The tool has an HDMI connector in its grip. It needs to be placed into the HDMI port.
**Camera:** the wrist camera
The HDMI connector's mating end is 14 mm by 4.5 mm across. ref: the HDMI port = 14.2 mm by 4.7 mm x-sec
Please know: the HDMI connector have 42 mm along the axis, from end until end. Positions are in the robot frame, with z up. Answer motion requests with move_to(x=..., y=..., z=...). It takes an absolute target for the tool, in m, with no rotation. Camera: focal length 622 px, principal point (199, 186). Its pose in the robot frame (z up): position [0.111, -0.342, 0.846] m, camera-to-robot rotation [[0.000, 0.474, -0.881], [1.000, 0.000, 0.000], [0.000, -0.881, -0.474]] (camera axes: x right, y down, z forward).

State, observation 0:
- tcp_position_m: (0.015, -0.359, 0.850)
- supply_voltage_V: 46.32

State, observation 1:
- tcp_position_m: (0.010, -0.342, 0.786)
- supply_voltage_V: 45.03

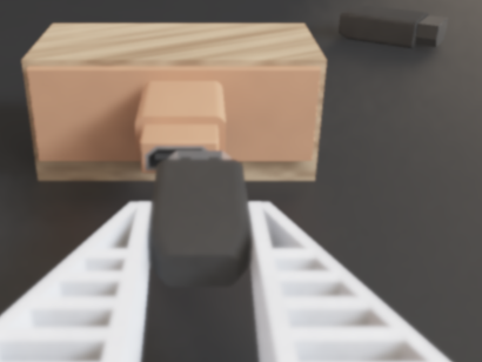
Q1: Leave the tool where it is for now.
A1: move_to(x=0.010, y=-0.342, z=0.786)
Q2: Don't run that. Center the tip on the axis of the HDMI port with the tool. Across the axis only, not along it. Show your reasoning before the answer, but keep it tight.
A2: Now at (0.010, -0.342, 0.786)
Move by (0.000, -0.005, -0.001)
x: 0.010 + 0.000 = 0.010
y: -0.342 - 0.005 = -0.347
z: 0.786 - 0.001 = 0.785
=> move_to(x=0.010, y=-0.347, z=0.785)
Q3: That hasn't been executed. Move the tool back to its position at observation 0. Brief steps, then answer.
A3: Now at (0.010, -0.342, 0.786)
Move by (0.005, -0.017, 0.064)
x: 0.010 + 0.005 = 0.015
y: -0.342 - 0.017 = -0.359
z: 0.786 + 0.064 = 0.850
=> move_to(x=0.015, y=-0.359, z=0.850)
